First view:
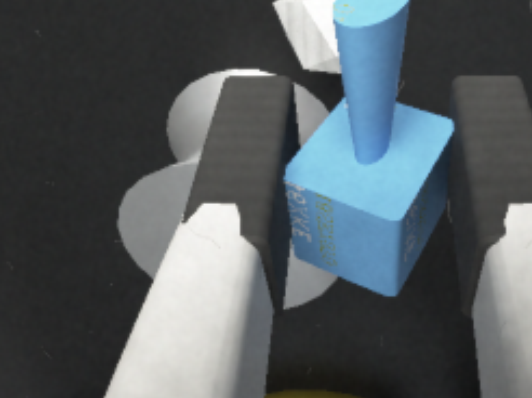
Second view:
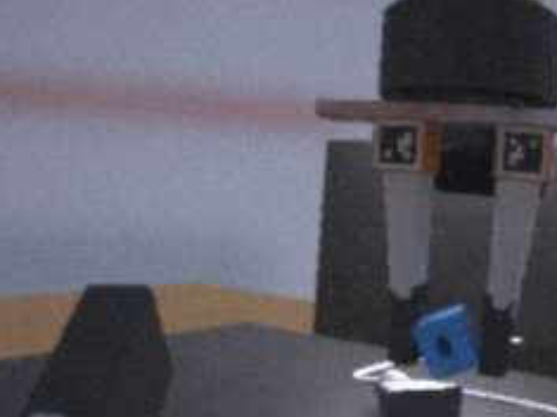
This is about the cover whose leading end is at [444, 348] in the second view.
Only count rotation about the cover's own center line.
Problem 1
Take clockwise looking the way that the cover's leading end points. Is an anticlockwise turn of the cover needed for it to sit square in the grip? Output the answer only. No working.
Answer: Yes
